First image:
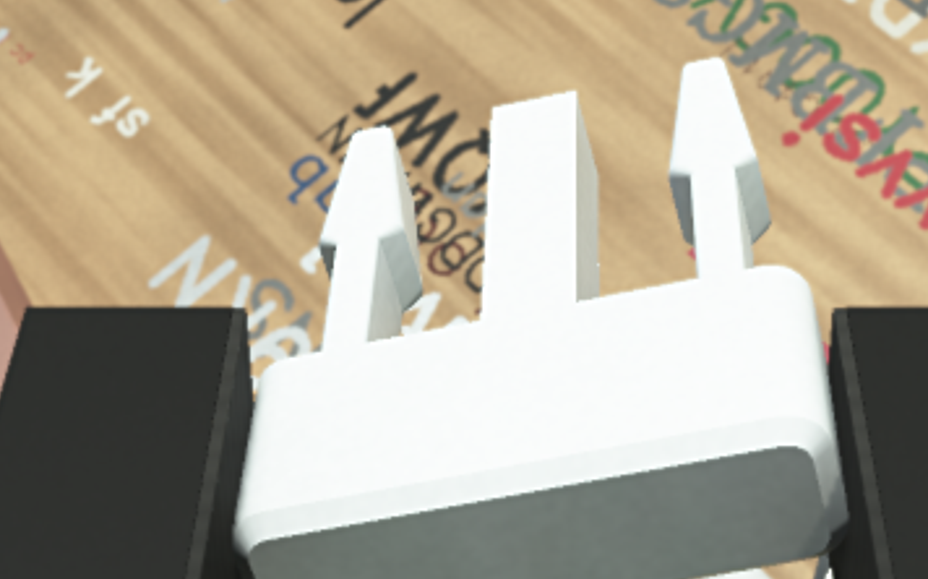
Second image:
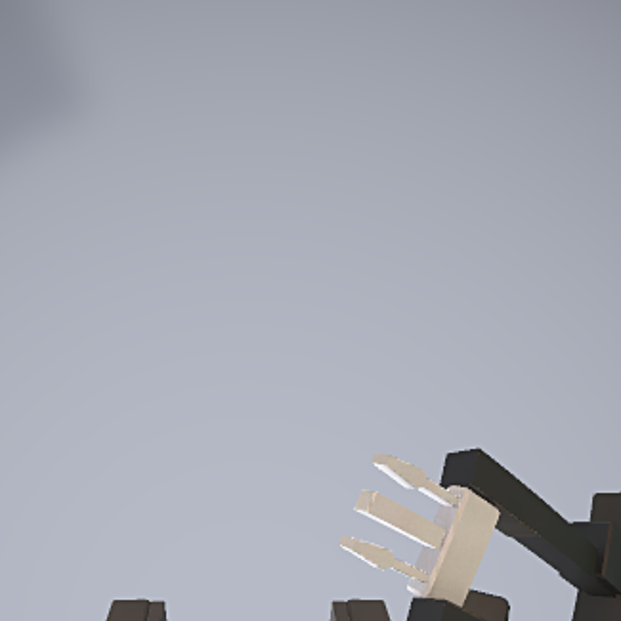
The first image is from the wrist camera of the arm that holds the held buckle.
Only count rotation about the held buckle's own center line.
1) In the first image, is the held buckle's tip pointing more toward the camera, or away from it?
away
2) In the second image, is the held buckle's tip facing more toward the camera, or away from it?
toward
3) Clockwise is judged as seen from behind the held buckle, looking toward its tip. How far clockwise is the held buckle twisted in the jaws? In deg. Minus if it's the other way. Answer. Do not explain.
-13.6
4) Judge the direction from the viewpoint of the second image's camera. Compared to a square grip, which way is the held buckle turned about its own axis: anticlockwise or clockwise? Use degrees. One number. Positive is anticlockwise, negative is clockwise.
-13.6
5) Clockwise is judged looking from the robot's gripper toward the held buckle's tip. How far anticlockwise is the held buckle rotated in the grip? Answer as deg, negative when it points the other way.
13.6
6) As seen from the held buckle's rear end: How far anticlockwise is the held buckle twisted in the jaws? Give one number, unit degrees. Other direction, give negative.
13.6
